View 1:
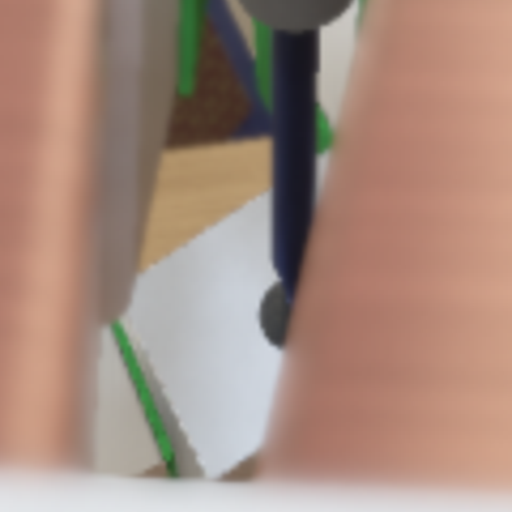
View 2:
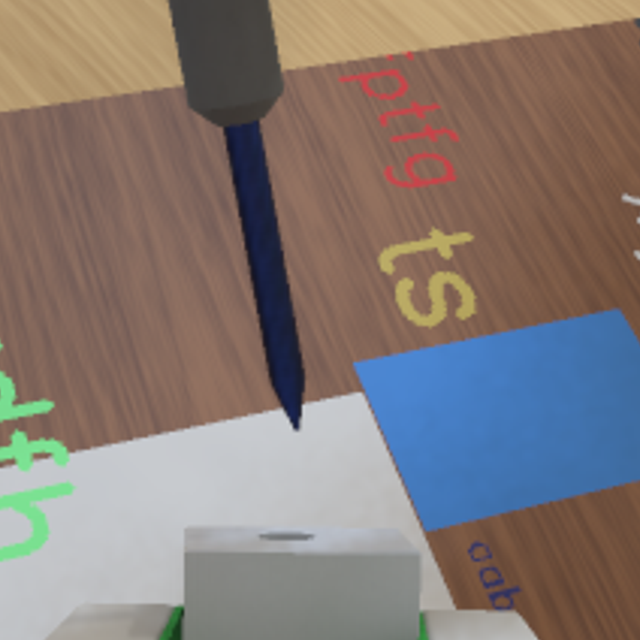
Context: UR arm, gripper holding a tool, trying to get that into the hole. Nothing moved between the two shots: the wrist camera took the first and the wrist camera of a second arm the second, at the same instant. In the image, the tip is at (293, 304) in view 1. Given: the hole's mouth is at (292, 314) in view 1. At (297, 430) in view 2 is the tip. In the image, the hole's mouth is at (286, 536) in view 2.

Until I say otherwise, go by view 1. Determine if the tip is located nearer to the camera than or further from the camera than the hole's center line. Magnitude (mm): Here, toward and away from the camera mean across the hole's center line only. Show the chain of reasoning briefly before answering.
View 1: tip at (293, 304), hole at (292, 314)
View 2: tip at (297, 430), hole at (286, 536)
Let g be the gap along the axis, d the offset away from view 1's camera, and s the offset to the right in view 1
s ≈ 0.1 mm
In view 1 it looks 0.6 mm out along the axis: 0.28 g + 0.96 d = 0.6
In view 2 it looks 9.9 mm out along the axis: 0.99 g - 0.12 d + 0.06 s = 9.9
Solving: g = 9.7 mm, d = -2.2 mm
So: Nearer, 2.2 mm
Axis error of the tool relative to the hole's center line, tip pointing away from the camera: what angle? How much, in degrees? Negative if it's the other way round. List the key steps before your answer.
If it were straight, the tool would be seen about 16° from end-on
It's seen about 37° from end-on
Its tail end leans 37 - 16 = 21° further from the camera, so its tip points nearer to the camera
So: -21
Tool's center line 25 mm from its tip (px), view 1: (295, 56)
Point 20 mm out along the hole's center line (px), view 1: (290, 225)
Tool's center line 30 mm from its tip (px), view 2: (240, 119)
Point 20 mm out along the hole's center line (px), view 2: (289, 320)
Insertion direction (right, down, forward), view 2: [-0.01, 1.00, -0.04]
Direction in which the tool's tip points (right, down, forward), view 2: [0.17, 0.95, 0.27]
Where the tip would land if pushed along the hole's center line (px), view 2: (295, 533)
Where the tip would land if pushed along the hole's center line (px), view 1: (294, 345)
